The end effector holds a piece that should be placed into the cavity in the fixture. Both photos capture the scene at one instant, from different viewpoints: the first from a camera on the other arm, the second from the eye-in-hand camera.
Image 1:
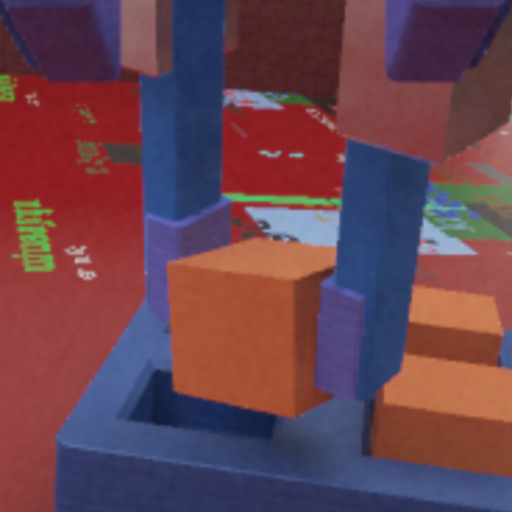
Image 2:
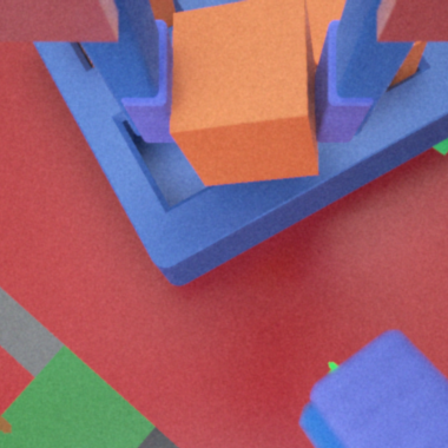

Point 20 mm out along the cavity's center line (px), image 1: (217, 317)
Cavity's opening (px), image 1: (209, 397)

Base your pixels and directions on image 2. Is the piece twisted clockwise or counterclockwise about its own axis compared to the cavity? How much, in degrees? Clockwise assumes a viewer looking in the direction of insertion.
29° clockwise
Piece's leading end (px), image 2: (260, 128)
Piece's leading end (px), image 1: (274, 385)
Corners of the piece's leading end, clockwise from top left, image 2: (207, 85), (315, 70), (318, 175), (205, 186)

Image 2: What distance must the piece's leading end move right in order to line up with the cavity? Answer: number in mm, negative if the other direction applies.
-20.1

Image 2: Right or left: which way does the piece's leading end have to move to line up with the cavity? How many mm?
20.1 mm left
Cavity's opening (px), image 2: (191, 134)

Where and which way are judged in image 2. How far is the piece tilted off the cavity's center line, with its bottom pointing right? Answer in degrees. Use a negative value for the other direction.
9

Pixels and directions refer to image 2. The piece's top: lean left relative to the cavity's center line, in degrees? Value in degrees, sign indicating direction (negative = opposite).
9
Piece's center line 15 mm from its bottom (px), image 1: (273, 317)

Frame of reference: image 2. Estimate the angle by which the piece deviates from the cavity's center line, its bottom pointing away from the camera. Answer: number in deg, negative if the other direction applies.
-2
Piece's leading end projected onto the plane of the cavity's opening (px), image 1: (268, 435)
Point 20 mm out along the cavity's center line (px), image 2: (179, 94)
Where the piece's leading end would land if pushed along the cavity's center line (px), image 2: (261, 151)
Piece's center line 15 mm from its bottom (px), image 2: (249, 95)

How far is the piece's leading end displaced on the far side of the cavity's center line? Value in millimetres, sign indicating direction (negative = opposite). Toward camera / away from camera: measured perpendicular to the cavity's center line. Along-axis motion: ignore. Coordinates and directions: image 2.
-9.7

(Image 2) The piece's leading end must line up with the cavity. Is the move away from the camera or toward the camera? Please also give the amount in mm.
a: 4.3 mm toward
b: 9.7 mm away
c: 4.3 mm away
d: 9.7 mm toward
b

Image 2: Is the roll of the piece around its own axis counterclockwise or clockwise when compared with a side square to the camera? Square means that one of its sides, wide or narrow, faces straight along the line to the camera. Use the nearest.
Clockwise
